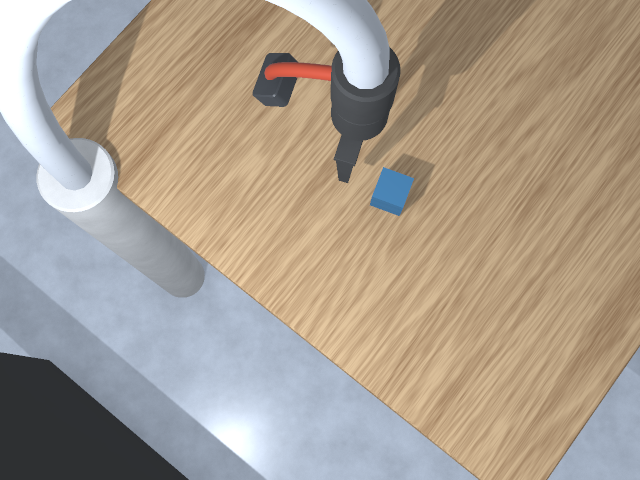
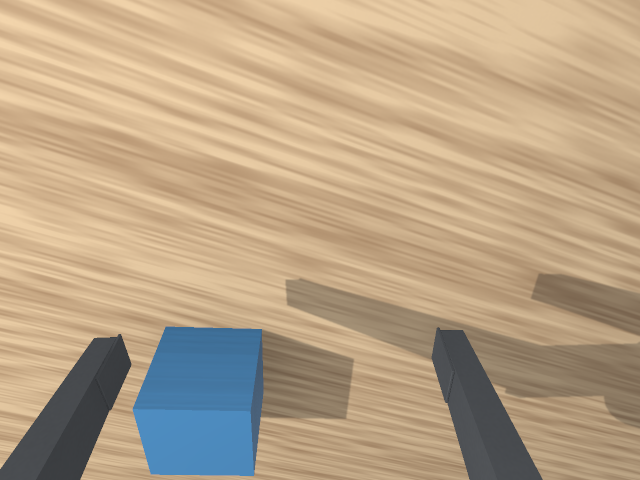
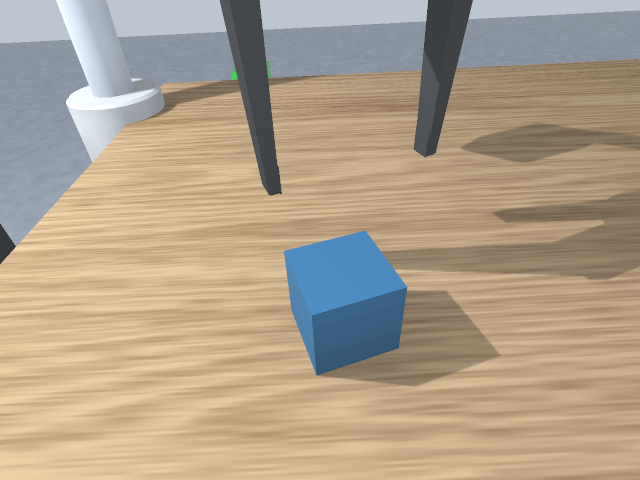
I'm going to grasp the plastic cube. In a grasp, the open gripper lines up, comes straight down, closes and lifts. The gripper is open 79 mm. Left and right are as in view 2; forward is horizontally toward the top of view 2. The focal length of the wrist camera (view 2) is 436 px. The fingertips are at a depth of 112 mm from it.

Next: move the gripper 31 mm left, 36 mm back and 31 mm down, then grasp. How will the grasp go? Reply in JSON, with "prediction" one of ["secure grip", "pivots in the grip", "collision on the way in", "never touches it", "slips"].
{"prediction": "secure grip"}

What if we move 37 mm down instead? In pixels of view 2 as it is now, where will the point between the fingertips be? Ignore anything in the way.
(287, 263)

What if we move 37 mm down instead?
(287, 262)
